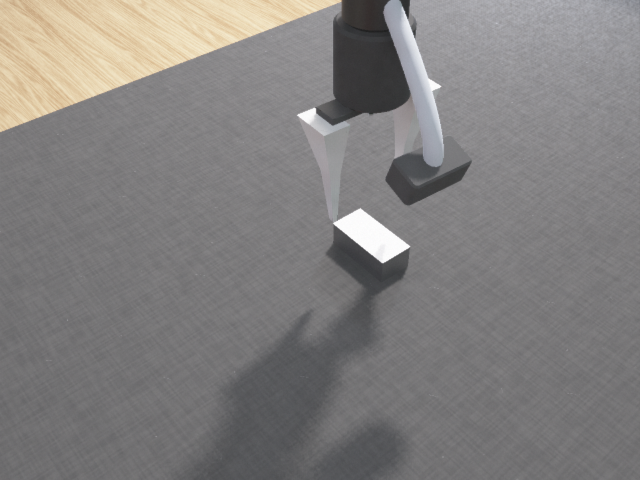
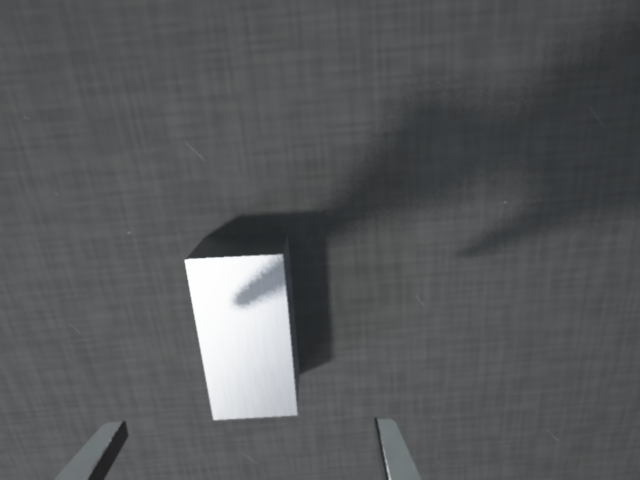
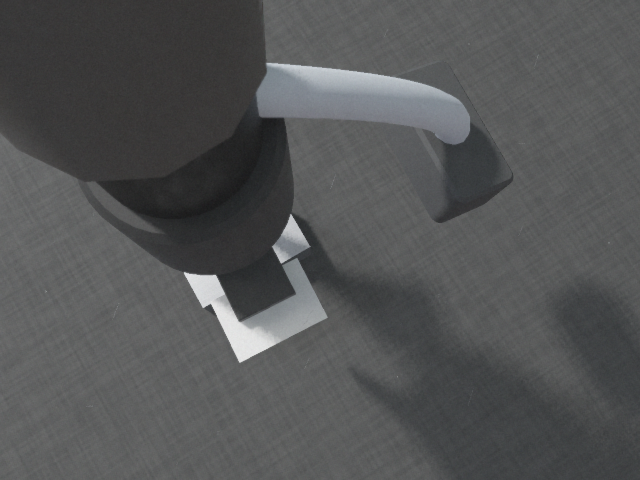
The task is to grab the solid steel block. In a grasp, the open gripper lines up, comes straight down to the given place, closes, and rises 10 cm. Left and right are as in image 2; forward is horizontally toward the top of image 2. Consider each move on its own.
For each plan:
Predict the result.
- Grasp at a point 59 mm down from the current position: It's held firmly, and lifts cleanly.
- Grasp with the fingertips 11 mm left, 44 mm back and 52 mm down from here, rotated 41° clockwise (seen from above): It slips out as the fingers close.
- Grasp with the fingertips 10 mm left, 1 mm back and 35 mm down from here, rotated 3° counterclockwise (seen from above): The fingers miss it, and close on air.
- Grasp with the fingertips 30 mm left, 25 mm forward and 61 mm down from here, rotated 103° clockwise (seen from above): It slips out as the fingers close.
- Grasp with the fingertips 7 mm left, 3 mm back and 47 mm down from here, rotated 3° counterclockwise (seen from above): It's held firmly, and lifts cleanly.
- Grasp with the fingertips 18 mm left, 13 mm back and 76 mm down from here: A finger hits the table on the way in.
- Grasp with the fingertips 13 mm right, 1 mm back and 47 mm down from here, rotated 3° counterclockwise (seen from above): A finger hits the solid steel block on the way in.
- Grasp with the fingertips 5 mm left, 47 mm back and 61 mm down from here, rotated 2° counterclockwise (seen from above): The fingers miss it, and close on air.
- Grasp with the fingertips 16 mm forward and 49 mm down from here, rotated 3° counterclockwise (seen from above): It's held firmly, and lifts cleanly.
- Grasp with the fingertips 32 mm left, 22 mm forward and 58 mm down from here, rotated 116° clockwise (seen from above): It slips out as the fingers close.
